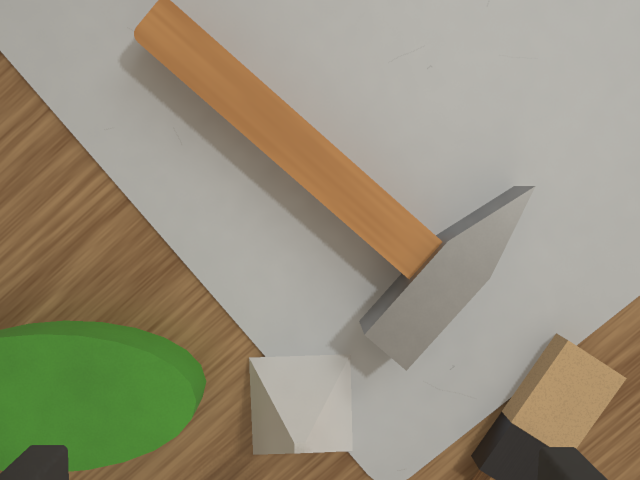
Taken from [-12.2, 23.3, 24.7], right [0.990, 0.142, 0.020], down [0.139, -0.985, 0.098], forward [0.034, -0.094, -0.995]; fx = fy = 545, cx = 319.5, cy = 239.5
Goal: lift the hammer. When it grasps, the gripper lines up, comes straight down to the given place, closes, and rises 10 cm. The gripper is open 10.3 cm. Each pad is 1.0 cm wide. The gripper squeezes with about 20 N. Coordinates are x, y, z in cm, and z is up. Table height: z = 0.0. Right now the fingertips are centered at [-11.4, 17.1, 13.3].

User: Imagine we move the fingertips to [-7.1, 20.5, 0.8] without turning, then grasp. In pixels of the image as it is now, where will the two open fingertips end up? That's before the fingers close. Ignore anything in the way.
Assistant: [298, 265] and [528, 267]

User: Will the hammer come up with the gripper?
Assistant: Yes.

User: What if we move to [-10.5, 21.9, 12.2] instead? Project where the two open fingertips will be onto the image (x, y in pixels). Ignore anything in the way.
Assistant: [152, 253] and [594, 258]

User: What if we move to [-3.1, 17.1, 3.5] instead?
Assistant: [383, 371] and [636, 372]
